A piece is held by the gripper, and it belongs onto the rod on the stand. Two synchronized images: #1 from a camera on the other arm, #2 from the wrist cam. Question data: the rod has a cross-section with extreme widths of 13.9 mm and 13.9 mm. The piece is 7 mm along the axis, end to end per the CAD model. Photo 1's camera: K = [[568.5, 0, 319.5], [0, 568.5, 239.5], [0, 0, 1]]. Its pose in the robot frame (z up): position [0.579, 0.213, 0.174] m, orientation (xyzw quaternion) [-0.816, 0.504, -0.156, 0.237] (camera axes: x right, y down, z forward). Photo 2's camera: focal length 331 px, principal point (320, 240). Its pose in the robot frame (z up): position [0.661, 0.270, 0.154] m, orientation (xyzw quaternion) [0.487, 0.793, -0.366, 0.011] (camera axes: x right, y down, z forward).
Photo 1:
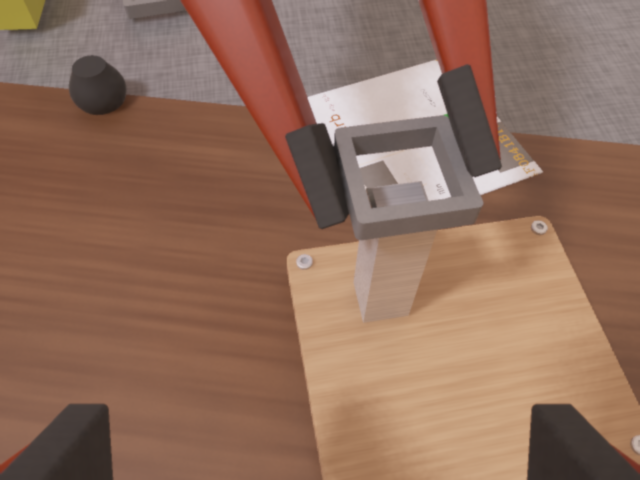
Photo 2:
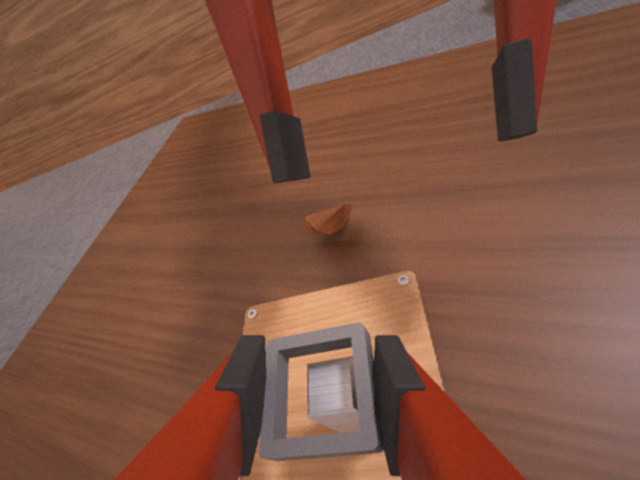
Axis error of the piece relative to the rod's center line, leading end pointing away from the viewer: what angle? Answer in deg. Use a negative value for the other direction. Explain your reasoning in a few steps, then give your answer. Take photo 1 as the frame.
Leading end at (401, 184)
10 mm back along its center line: (407, 155)
If it were straight, that would be at (407, 155)
The difference has a component of 0.1 px toward the viewer
At about 3.46 px/mm, that's 0.1 / 3.46 = 0.0 mm
Its tail end leans asin(0.0 / 10) = 0° that way
So: 0

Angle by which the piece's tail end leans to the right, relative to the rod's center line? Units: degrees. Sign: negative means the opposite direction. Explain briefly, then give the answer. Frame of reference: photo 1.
Leading end at (401, 184)
10 mm back along its center line: (407, 155)
If it were straight, that would be at (407, 155)
The difference has a component of 0.1 px to the left
At about 4.65 px/mm, that's 0.1 / 4.65 = 0.0 mm
Its tail end leans asin(0.0 / 10) = 0° that way
So: 0

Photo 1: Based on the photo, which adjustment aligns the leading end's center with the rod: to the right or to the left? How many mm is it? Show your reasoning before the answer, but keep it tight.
Leading end at (401, 184), rod at (402, 204)
Gap along the axis ≈ 4.0 mm
Pushed straight on, it lands at (399, 195)
Its miss has a component of 4.7 px to the left
Scale that way ≈ 4.27 px/mm
Offset = 4.7 / 4.27 = 1.1 mm
So: Right, 1.1 mm
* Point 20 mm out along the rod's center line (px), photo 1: (415, 146)
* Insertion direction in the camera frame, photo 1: [-0.02, 0.54, 0.84]
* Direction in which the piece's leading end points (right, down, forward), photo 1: [-0.01, 0.54, 0.84]
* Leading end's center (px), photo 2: (324, 392)
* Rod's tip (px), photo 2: (329, 385)
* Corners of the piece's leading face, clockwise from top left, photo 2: (278, 348), (370, 331), (386, 452), (272, 461)
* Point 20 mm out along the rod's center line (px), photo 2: (297, 362)
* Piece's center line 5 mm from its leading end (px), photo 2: (316, 388)
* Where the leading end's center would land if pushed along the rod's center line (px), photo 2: (329, 396)

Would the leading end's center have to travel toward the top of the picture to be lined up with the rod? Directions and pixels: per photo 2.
Yes

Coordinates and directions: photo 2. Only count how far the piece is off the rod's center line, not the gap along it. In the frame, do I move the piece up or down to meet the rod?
up
